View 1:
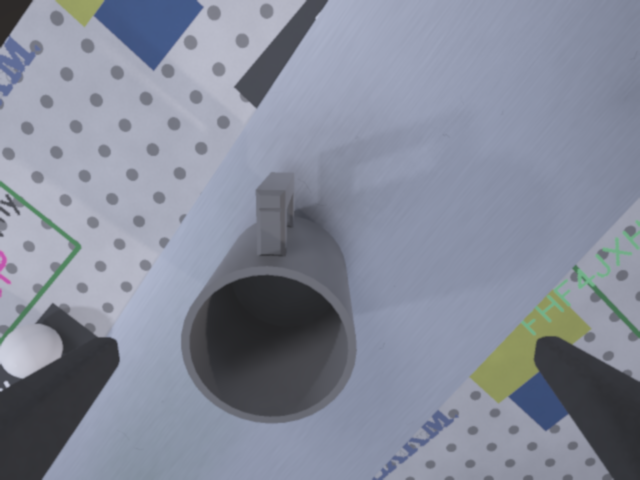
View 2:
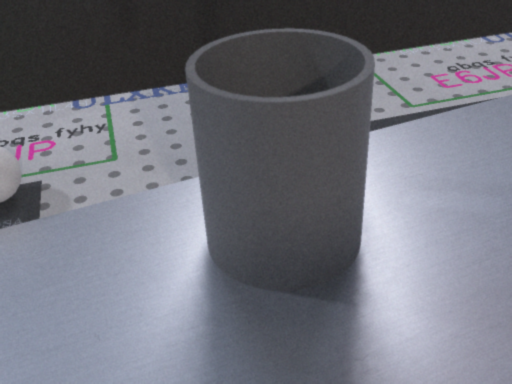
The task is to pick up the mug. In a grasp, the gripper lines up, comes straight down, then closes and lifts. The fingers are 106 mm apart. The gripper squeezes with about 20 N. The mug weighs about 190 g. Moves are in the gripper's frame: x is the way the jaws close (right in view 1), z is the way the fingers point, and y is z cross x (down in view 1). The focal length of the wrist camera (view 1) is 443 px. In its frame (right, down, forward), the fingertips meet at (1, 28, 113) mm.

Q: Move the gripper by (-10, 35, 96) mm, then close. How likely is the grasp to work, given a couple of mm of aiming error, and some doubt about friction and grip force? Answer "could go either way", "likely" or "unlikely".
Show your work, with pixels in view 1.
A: Open fingertips: (195, 312) and (413, 311)
Their height above the table: 53 mm
Way in: clear.
The fingers overlap it by 34 mm from their tips.
Width at the pads: 71 mm
Once gripped, the pads press on it head-on.
Weight: about 190 g
Center of mass: (280, 288), 6 mm horizontally from the middle of where it's gripped
The pads can hold that.
Answer: likely

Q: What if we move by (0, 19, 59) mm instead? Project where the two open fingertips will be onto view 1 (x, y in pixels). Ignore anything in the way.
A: (191, 317) and (460, 316)
